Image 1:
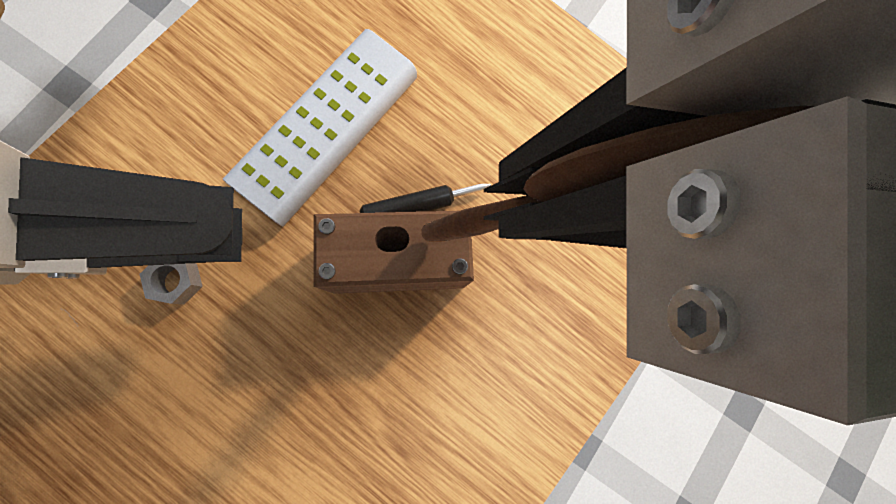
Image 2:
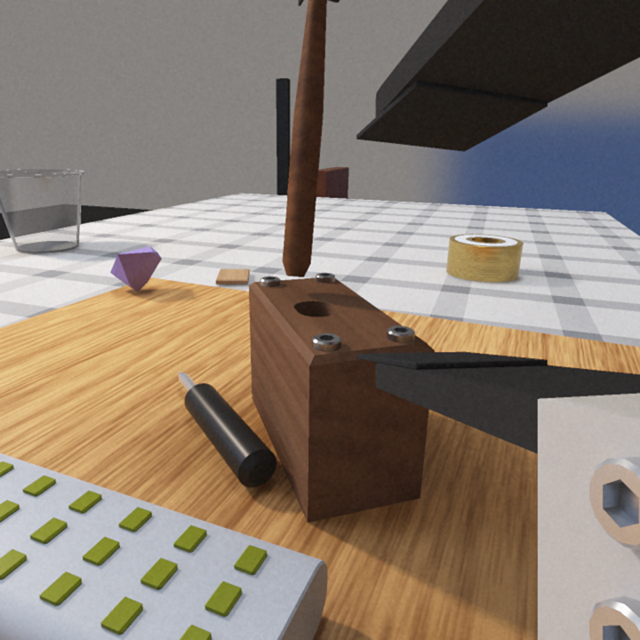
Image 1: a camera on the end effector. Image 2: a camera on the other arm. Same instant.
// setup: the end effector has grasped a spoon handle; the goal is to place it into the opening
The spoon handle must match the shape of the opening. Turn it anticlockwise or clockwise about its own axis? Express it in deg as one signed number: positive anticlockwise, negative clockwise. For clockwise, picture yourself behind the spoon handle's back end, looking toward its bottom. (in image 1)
1
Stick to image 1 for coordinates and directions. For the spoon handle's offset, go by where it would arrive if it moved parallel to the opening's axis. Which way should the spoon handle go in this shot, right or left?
It should go left.
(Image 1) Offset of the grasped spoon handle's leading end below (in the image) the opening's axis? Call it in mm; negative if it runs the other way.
-1.6
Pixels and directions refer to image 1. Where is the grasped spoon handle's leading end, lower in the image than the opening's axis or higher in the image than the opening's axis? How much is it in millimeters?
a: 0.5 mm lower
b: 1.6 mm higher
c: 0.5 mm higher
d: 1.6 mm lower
b
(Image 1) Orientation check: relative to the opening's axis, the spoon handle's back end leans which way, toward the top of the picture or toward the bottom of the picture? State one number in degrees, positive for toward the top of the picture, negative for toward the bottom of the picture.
-8
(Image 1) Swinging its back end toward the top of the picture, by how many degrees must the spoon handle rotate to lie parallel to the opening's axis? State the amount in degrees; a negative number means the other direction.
8
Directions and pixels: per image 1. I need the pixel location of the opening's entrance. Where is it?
(392, 239)
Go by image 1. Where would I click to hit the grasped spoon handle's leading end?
(432, 233)
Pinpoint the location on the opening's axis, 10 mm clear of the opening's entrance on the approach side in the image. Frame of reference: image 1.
(390, 233)
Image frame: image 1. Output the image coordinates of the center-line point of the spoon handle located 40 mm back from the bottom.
(468, 223)
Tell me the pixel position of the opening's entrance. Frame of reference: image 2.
(315, 308)
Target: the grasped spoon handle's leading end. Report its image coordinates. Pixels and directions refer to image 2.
(295, 276)
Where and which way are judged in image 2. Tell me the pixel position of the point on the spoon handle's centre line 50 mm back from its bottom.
(310, 92)
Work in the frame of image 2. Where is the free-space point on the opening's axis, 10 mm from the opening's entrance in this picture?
(315, 270)
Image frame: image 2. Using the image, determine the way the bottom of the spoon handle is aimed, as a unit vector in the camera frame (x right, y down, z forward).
[-0.08, 0.99, 0.08]
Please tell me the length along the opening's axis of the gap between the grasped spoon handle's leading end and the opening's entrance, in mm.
4.6 mm
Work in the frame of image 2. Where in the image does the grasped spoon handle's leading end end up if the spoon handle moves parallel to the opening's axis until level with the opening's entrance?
(295, 292)
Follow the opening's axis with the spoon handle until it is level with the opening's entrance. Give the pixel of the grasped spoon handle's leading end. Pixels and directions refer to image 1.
(431, 235)
